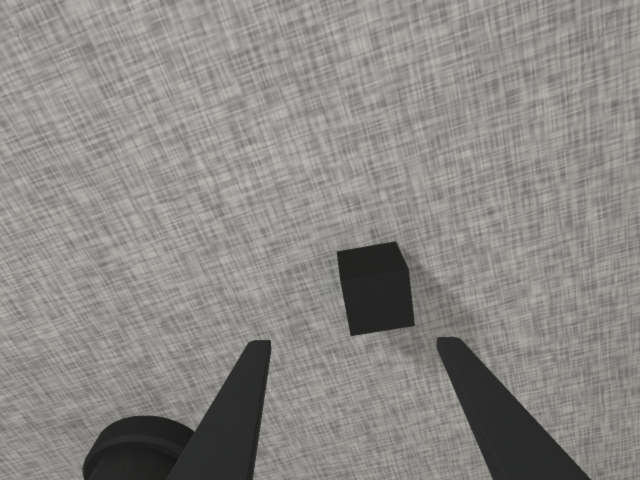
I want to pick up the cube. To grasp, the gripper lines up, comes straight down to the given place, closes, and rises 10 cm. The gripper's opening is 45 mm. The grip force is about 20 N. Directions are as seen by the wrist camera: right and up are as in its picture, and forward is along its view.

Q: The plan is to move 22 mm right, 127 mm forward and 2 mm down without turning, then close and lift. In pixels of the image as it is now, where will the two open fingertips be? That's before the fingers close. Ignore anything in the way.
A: (335, 291) and (412, 290)

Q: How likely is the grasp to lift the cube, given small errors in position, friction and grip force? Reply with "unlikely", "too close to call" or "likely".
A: likely
